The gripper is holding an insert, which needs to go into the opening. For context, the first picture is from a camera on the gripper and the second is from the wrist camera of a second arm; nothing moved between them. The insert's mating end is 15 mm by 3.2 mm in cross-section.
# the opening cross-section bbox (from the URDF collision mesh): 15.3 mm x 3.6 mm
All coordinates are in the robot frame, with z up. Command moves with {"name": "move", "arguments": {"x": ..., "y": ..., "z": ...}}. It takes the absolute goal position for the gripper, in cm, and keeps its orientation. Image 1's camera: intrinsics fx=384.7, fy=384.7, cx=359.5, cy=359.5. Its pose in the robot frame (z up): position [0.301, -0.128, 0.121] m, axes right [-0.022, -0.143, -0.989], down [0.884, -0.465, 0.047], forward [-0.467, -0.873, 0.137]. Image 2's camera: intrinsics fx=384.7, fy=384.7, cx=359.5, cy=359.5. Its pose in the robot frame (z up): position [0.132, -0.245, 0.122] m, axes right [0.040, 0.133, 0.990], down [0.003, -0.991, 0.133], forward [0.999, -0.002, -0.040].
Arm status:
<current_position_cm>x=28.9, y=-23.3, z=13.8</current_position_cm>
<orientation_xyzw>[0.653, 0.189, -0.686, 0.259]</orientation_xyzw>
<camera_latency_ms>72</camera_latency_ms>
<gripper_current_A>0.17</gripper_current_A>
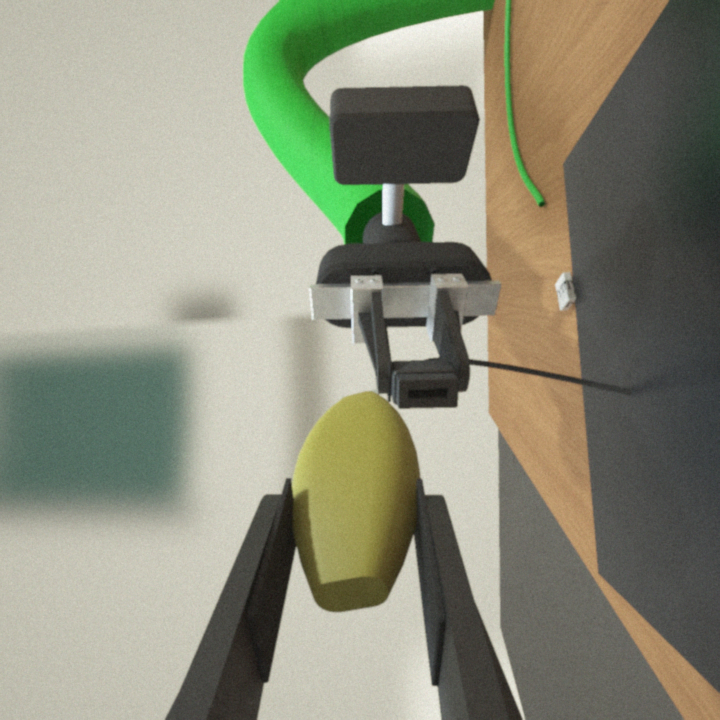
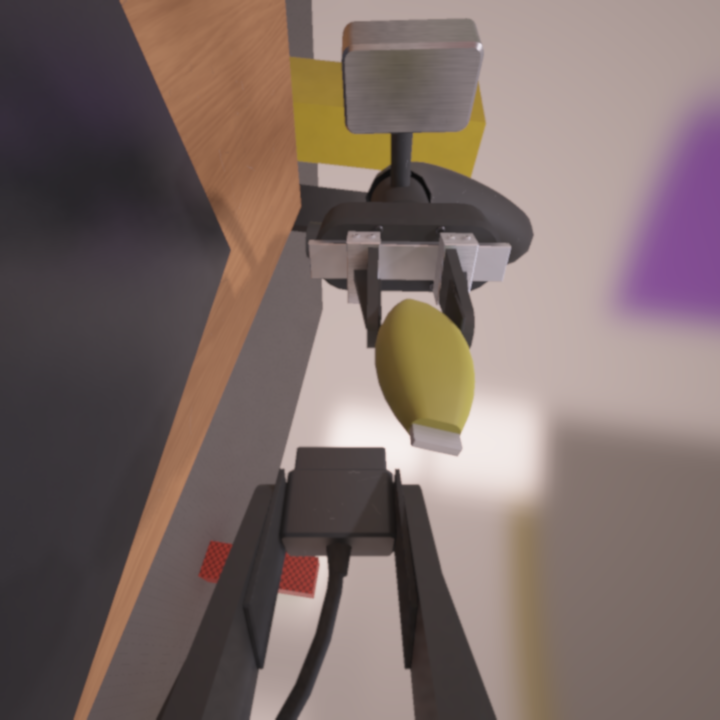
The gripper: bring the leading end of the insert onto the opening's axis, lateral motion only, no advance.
{"name": "move", "arguments": {"x": 28.8, "y": -23.7, "z": 11.1}}

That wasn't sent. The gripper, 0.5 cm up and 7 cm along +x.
{"name": "move", "arguments": {"x": 35.9, "y": -23.3, "z": 14.3}}
